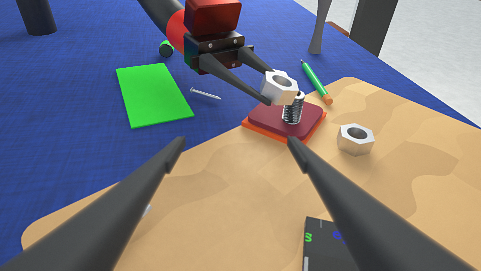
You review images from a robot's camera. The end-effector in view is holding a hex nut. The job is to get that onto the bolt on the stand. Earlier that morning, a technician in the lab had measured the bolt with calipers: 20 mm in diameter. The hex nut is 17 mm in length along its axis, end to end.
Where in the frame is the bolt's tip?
[295, 93]
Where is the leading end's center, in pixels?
[275, 95]
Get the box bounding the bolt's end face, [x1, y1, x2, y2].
[287, 89, 304, 98]
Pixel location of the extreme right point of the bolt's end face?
[304, 95]
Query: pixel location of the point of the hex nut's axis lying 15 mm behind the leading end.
[281, 82]
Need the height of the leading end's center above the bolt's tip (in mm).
6 mm
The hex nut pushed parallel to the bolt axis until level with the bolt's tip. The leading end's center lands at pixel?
[274, 101]
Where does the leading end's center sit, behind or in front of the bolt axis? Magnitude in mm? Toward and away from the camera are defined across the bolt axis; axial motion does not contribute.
In front, 21 mm
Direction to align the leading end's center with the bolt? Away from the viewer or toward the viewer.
Away
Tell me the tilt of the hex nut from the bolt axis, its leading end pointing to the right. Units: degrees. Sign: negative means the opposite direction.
-15
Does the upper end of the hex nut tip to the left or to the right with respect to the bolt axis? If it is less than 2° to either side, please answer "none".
Right
